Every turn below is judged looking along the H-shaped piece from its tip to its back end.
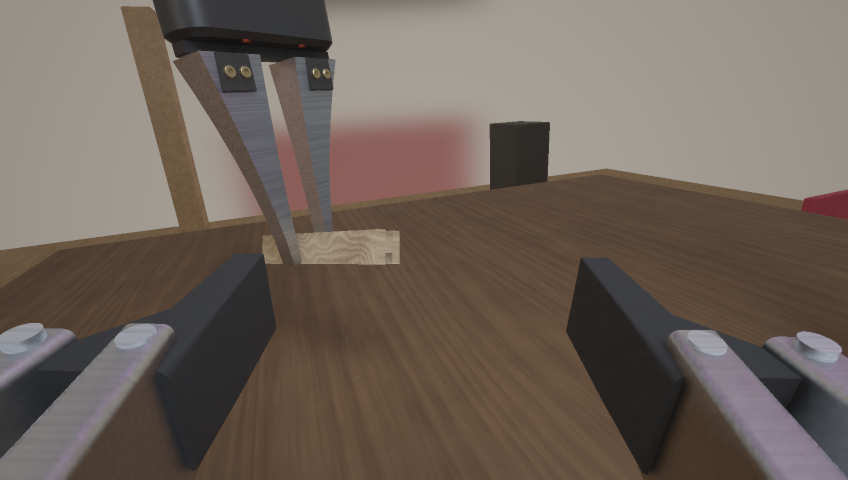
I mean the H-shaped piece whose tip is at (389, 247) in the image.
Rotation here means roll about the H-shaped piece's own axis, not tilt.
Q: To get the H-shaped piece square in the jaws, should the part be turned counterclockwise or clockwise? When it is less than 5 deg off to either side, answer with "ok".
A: counterclockwise
